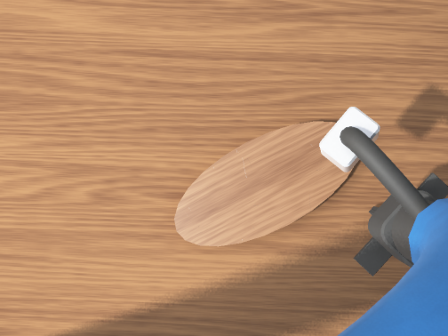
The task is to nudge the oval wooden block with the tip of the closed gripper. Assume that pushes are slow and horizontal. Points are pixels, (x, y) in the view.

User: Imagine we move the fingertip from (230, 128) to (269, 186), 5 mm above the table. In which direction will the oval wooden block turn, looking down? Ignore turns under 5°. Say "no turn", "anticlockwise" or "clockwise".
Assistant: no turn
